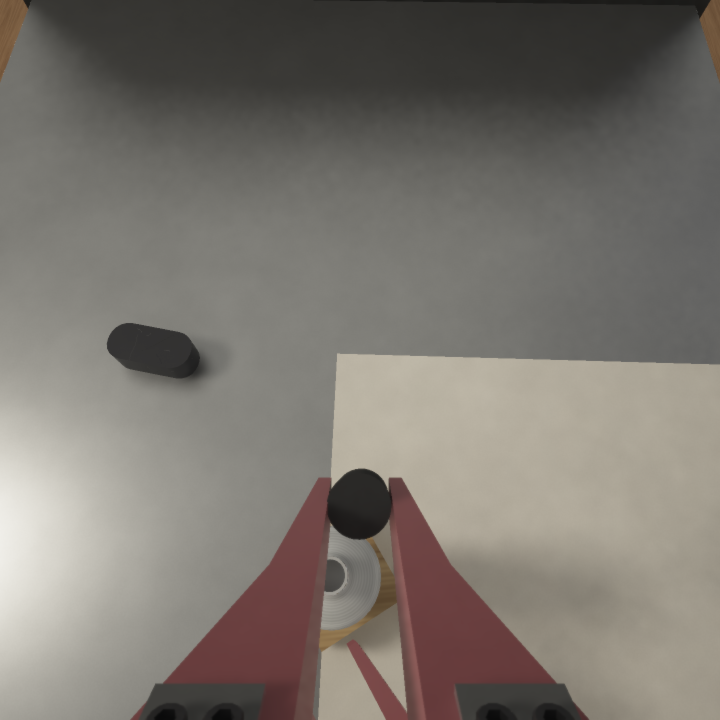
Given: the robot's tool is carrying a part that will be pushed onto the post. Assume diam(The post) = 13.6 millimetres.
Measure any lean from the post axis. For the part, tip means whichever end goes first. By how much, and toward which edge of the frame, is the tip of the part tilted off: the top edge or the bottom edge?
14° toward the top edge
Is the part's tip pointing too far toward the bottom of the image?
No
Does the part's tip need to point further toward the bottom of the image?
Yes
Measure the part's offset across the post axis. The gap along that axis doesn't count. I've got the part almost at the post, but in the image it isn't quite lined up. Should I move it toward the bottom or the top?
bottom
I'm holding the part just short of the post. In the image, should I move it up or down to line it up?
down
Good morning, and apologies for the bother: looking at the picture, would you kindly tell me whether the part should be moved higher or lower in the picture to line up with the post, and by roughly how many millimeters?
Lower, by 25.6 mm
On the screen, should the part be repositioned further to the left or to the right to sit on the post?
It should be repositioned further to the left.
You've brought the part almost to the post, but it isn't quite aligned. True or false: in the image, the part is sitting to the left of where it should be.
False
